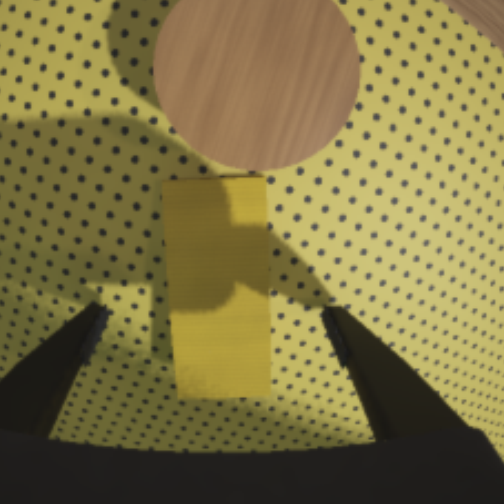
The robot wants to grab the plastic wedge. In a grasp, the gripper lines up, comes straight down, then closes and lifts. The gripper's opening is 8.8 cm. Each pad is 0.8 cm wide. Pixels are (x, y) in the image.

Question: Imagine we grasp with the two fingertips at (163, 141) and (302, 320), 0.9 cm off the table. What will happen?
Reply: A finger catches its edge, and pushes it aside.
